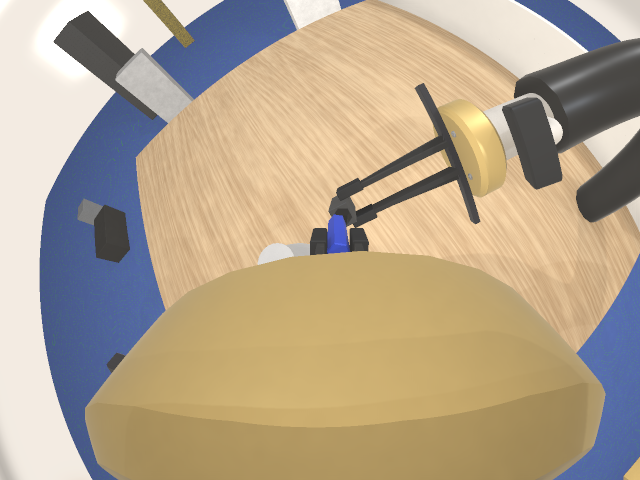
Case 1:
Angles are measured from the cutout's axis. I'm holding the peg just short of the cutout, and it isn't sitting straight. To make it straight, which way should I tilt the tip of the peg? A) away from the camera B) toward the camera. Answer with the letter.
B
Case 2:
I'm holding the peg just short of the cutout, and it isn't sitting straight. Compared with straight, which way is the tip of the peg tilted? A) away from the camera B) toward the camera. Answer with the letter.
A
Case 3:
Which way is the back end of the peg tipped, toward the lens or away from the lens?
Toward the lens
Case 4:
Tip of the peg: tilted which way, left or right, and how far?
3° to the left
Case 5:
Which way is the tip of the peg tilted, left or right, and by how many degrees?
Left, 3 degrees
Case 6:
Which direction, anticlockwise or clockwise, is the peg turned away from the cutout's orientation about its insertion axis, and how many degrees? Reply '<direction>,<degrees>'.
clockwise,7
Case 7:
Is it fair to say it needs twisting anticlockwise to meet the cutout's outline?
Yes
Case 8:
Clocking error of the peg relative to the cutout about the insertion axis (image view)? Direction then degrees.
CW 7 deg
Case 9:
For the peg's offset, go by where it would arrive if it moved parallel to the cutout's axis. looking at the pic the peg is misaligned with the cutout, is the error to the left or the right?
to the left
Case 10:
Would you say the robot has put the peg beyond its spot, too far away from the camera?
Yes
